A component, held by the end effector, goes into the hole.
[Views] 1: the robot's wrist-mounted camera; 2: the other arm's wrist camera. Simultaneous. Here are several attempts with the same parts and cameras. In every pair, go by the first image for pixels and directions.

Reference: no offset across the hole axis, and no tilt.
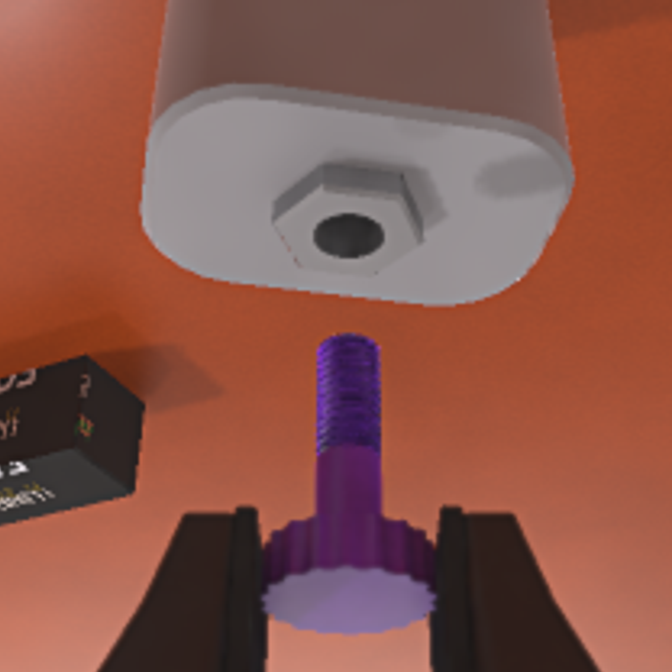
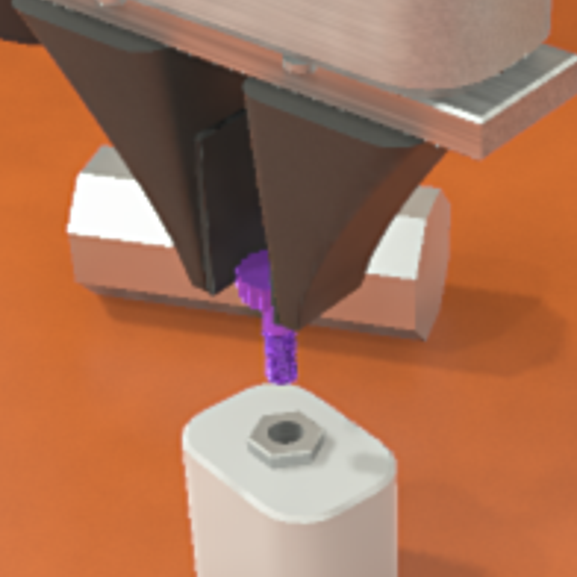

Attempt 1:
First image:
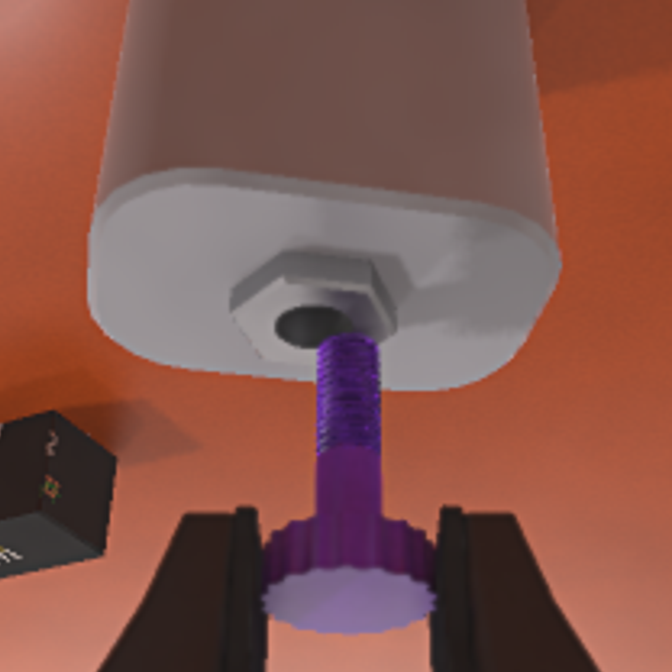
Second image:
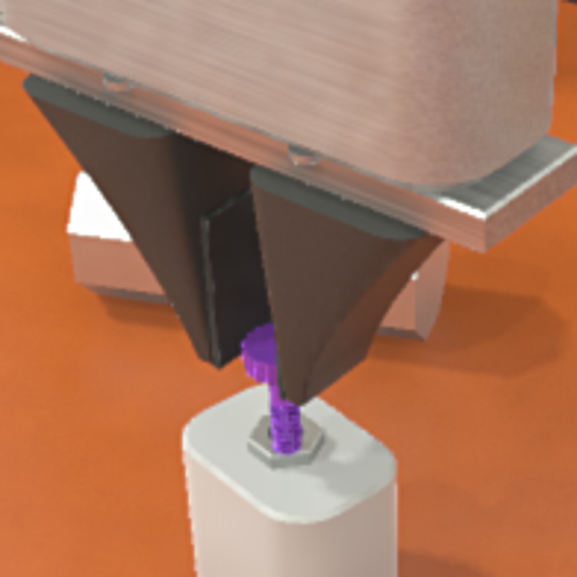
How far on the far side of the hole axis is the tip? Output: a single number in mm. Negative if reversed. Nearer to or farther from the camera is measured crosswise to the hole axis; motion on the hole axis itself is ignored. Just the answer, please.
3
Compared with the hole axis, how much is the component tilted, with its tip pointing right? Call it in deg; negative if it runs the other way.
0

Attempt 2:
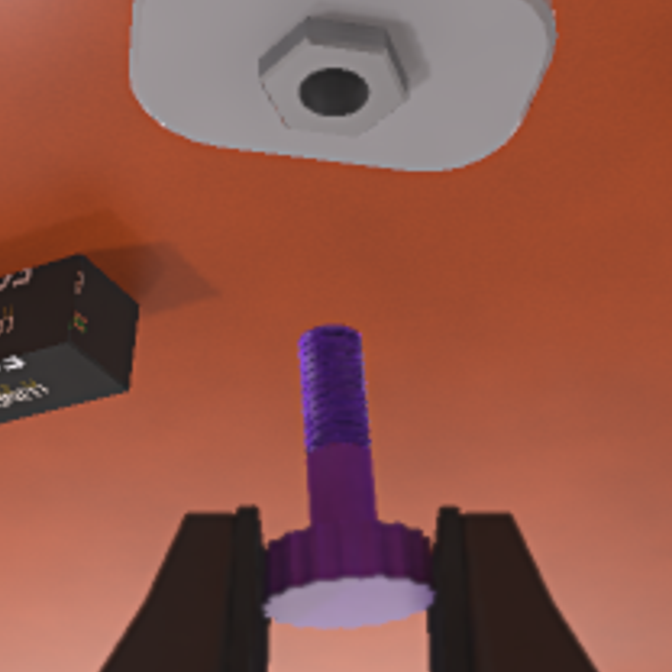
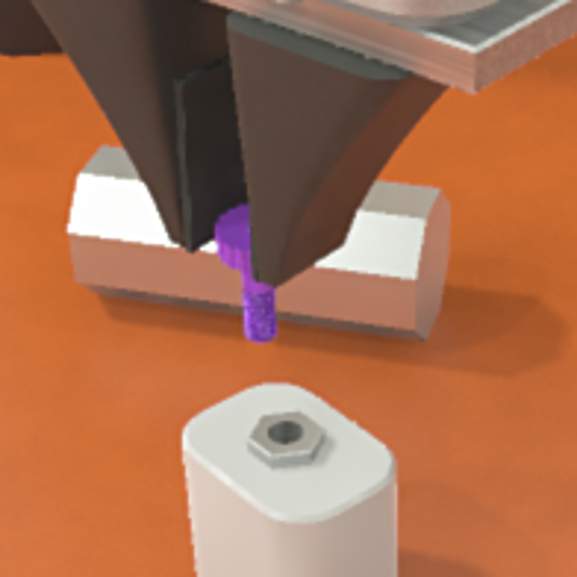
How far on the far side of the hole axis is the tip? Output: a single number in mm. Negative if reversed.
4
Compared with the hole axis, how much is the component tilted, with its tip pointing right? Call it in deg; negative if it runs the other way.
-4

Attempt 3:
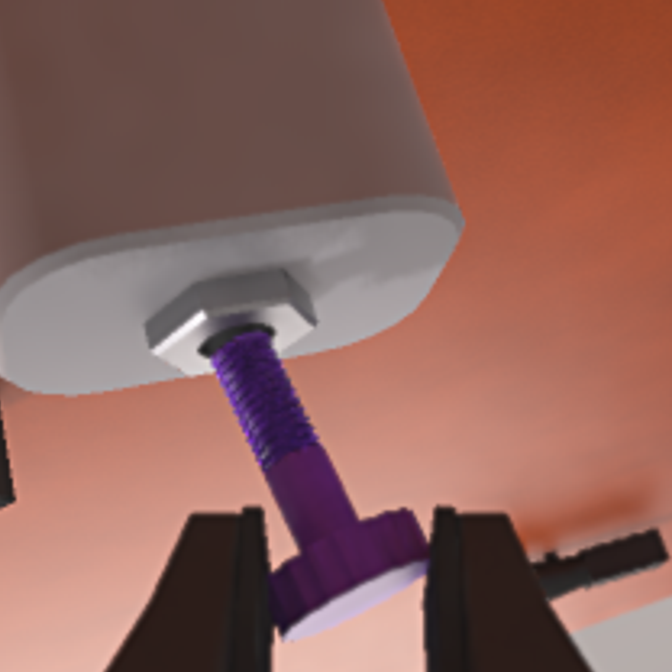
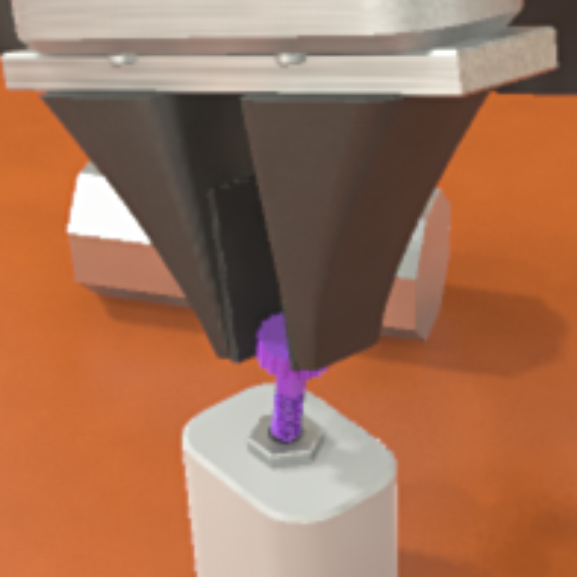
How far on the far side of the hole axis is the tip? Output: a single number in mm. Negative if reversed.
0
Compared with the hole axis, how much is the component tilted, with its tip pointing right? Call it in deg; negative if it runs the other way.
-10

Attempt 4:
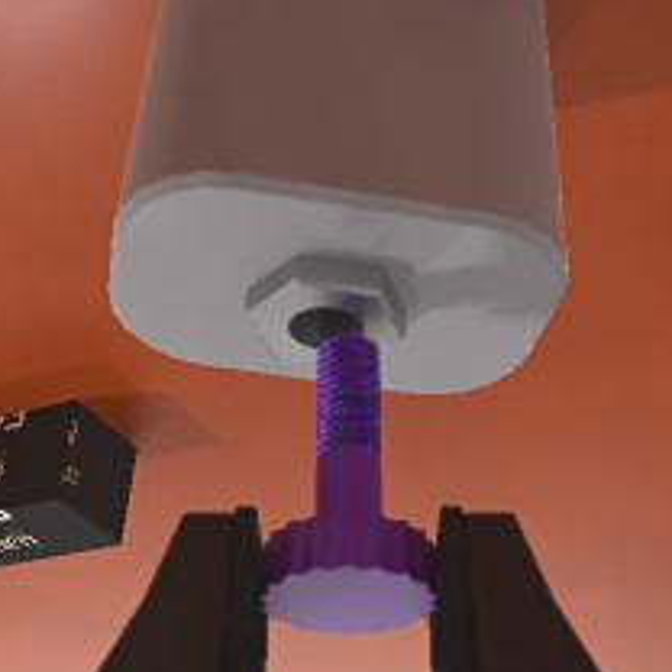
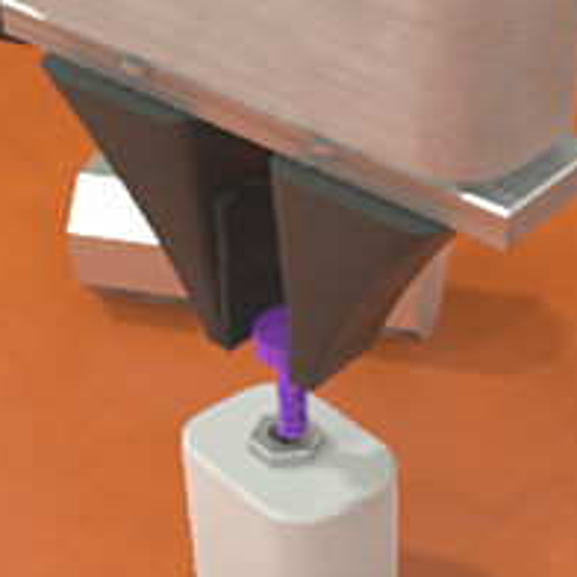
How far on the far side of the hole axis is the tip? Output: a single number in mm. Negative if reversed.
0
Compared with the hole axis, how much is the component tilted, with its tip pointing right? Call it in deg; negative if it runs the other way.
-2

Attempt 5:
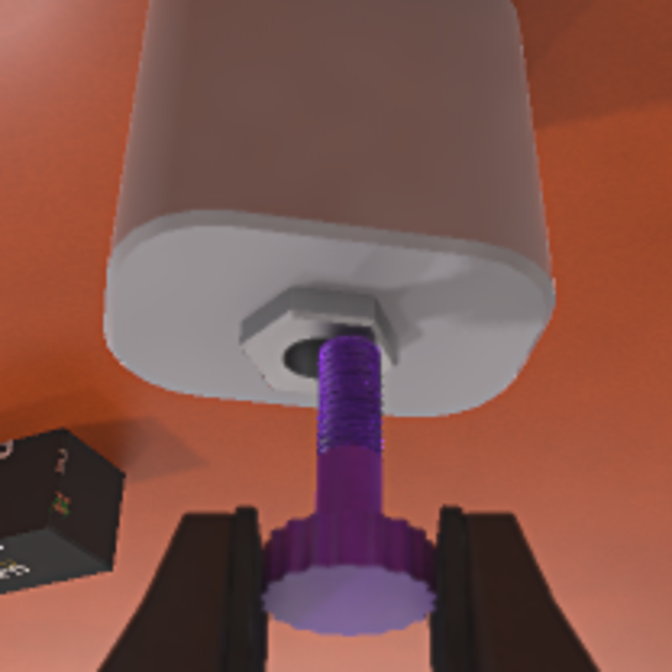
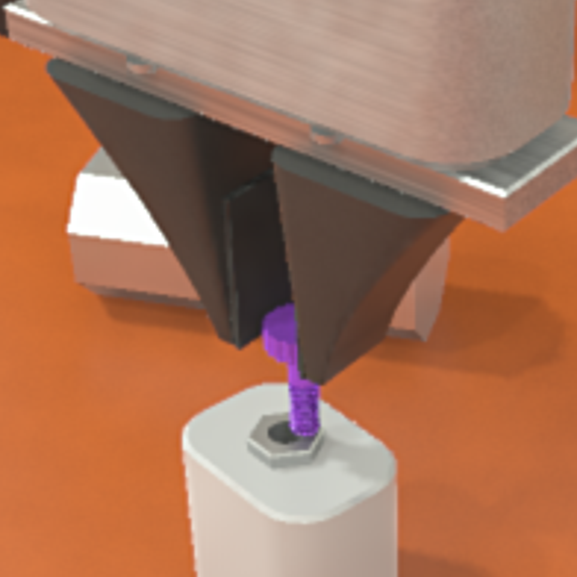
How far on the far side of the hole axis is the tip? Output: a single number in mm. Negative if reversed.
-2
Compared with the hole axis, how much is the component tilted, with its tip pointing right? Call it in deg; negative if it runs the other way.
0
